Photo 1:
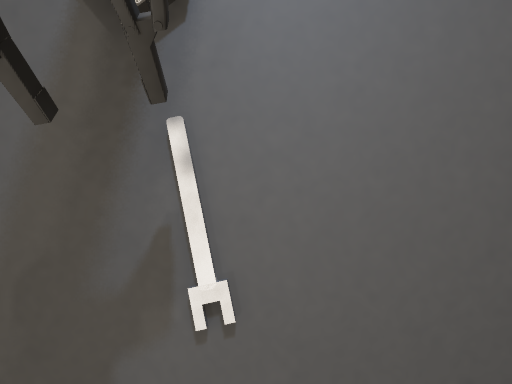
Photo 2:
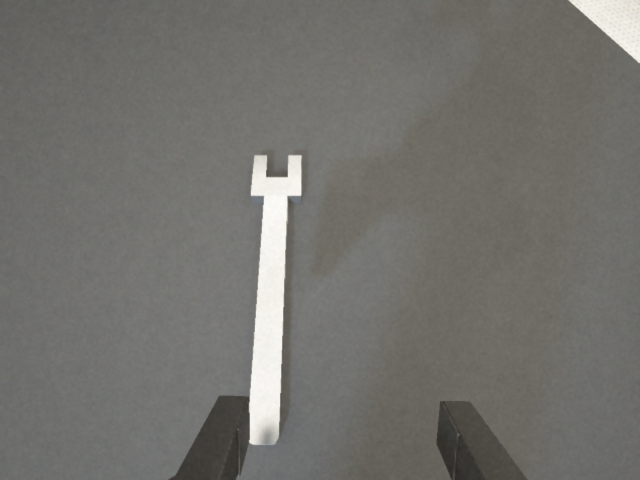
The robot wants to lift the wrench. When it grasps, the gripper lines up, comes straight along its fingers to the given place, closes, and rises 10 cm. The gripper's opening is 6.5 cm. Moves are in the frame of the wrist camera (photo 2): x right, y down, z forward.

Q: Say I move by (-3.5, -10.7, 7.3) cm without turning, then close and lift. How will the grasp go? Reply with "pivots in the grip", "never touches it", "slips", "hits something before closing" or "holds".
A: never touches it
